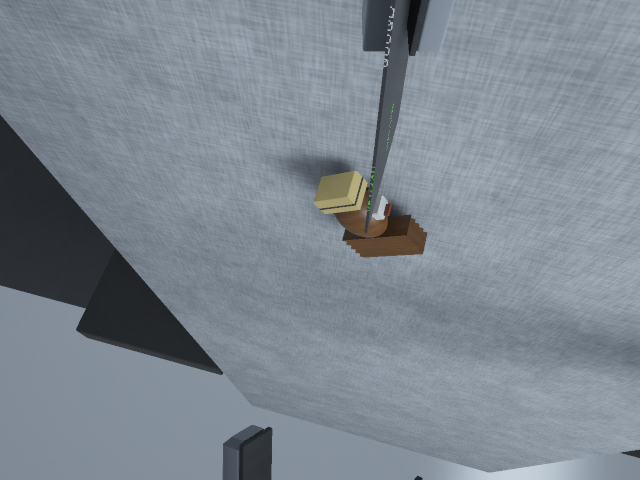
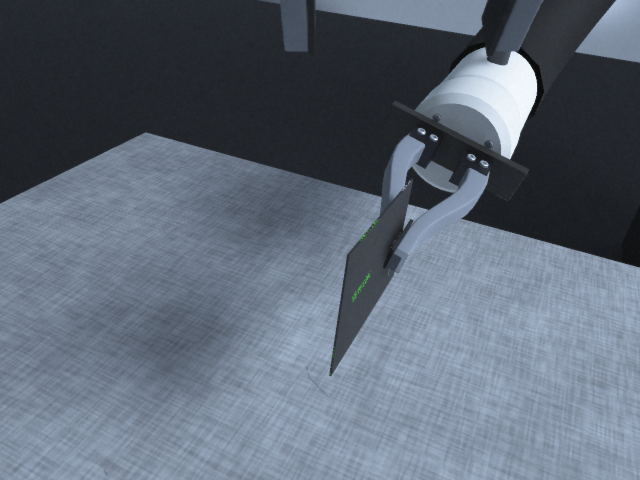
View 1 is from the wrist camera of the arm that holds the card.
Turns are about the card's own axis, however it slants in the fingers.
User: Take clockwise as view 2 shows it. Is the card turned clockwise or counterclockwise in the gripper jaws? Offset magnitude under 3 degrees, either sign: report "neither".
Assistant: Counterclockwise
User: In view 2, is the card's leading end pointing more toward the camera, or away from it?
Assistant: Toward
